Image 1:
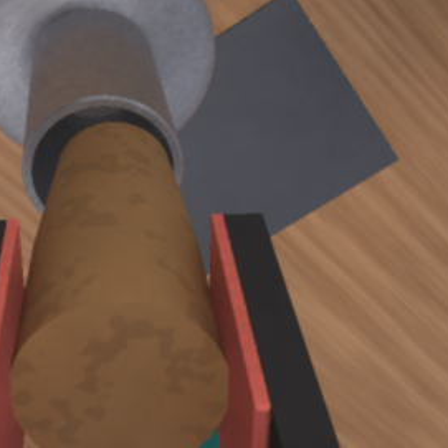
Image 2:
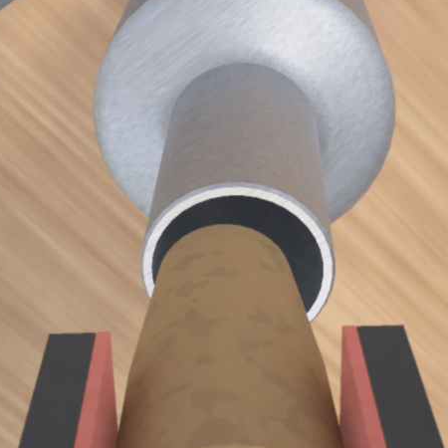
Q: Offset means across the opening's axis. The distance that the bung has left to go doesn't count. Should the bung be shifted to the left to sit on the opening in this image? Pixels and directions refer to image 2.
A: No
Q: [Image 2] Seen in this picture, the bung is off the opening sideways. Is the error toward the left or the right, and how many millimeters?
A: Toward the left, 1.4 mm
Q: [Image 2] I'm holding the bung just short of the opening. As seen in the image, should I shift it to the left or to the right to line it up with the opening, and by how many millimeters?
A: To the right, 1.4 mm
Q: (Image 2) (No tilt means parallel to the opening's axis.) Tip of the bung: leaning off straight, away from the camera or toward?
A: Away
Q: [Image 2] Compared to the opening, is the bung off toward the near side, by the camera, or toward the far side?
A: Toward the far side, 0.7 mm.
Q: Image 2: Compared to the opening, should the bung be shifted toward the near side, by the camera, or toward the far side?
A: Toward the near side, 0.7 mm.
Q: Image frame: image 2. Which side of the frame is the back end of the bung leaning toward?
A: Right
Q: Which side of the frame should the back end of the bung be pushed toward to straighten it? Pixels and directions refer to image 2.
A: Left
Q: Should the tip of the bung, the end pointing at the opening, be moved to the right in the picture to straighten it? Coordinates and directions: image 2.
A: Yes
